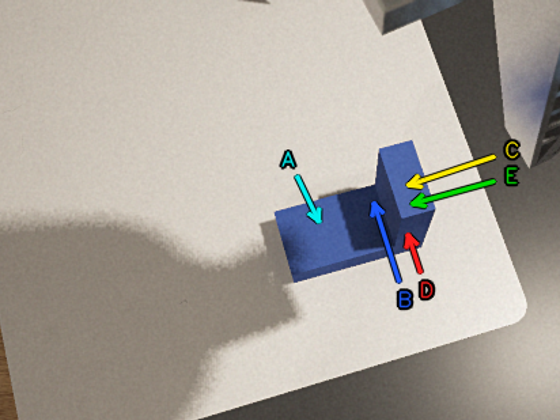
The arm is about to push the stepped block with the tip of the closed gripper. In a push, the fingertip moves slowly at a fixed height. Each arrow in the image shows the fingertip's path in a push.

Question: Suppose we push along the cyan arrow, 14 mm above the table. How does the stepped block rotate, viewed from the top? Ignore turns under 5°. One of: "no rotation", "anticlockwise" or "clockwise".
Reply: anticlockwise
